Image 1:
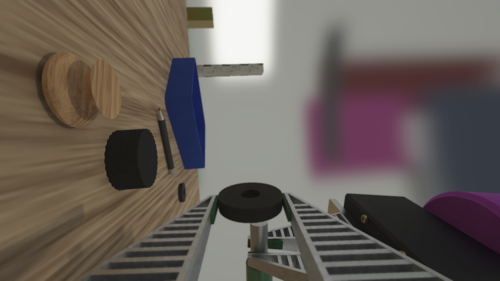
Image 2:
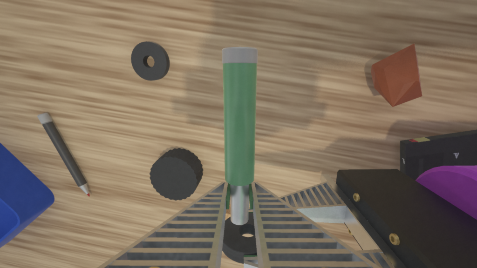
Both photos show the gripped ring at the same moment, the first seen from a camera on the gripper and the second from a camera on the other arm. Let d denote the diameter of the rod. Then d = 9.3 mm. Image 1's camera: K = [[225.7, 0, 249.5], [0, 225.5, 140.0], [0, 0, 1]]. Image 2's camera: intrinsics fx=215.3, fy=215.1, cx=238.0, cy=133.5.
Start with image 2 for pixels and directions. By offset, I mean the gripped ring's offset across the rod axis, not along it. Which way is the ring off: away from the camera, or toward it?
away
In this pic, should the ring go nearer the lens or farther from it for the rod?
Nearer
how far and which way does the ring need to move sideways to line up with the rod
4.5 mm left
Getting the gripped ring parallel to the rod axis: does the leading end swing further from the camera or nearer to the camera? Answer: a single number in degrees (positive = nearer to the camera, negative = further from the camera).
-1
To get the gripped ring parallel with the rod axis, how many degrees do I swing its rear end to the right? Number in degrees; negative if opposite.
0
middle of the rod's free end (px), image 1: (258, 221)
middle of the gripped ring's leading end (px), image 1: (250, 206)
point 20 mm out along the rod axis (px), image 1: (258, 185)
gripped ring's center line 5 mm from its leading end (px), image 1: (250, 197)
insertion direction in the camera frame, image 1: [0.02, 0.99, 0.17]
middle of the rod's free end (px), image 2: (239, 218)
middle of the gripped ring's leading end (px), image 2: (247, 230)
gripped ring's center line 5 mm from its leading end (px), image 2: (247, 237)
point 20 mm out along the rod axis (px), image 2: (239, 249)
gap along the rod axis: 10.7 mm
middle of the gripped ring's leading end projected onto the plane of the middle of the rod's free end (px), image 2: (248, 213)
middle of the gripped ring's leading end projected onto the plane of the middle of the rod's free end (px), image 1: (250, 226)
